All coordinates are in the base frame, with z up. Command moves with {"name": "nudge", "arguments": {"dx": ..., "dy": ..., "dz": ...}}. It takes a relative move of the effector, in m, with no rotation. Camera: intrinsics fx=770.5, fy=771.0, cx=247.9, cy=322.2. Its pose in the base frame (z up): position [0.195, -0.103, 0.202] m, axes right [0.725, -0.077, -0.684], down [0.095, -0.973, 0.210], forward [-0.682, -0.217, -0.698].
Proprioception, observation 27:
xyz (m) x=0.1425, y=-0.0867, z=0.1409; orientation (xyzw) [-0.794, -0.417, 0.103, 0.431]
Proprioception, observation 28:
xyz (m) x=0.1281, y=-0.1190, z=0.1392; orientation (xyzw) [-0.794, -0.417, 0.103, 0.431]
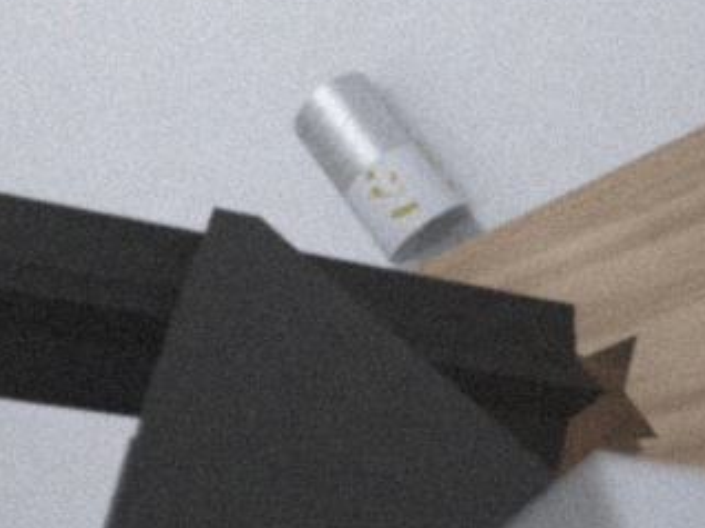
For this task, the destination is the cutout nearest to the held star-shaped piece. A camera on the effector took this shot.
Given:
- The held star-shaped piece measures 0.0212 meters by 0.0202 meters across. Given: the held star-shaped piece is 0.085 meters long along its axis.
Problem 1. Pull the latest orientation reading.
[-0.794, -0.417, 0.103, 0.431]

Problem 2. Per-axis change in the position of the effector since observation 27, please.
x=-0.0144, y=-0.0323, z=-0.0017

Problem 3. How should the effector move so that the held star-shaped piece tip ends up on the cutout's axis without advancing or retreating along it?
{"name": "nudge", "arguments": {"dx": 0.0000, "dy": -0.0001, "dz": 0.0000}}

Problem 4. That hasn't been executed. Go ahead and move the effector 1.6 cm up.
{"name": "nudge", "arguments": {"dx": 0.0000, "dy": 0.0000, "dz": 0.0160}}
